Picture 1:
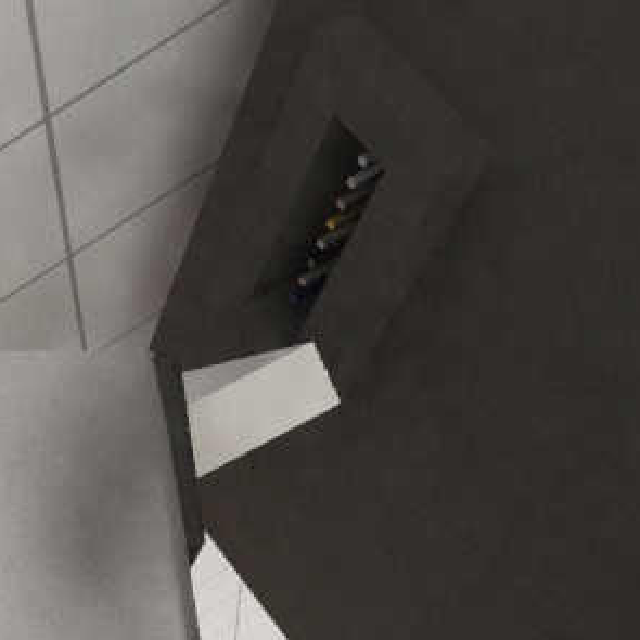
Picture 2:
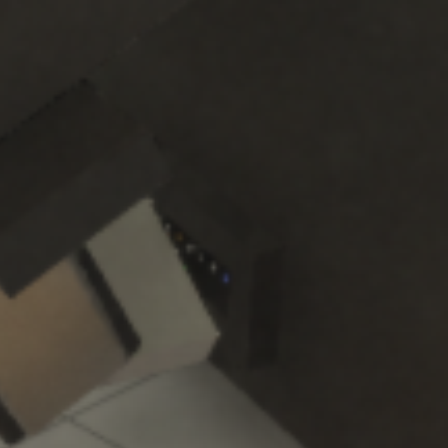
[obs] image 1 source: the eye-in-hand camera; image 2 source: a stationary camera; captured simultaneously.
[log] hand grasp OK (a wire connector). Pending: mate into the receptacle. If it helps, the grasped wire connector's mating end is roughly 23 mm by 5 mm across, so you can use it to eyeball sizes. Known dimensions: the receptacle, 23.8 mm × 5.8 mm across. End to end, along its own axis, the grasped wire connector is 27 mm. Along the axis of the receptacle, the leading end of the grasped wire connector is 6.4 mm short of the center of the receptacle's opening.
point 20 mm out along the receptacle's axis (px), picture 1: (94, 349)
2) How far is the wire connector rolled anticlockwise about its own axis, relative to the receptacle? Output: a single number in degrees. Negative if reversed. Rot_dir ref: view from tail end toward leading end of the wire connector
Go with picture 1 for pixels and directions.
-28
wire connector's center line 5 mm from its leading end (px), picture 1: (198, 413)
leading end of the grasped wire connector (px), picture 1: (249, 387)
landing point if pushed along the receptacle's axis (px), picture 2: (219, 244)
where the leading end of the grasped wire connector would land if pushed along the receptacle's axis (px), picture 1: (312, 354)
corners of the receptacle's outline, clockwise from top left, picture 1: (334, 113), (385, 169), (289, 352), (247, 302)
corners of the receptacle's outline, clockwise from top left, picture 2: (119, 174), (230, 271), (227, 318), (116, 220)
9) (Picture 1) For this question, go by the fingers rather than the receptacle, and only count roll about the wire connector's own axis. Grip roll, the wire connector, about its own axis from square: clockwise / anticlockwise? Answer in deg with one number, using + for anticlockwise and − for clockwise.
-28
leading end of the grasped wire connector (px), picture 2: (167, 257)
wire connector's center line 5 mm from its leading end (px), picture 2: (125, 267)
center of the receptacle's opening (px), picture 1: (309, 242)
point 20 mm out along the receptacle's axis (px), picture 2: (8, 284)
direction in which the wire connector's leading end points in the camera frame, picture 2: [0.82, -0.22, 0.53]
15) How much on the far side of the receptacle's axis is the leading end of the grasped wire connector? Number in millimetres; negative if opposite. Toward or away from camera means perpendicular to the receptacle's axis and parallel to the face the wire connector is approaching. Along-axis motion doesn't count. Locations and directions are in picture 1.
7
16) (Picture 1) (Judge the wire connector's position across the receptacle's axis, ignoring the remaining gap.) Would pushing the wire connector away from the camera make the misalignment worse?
Yes
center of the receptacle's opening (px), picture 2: (172, 245)
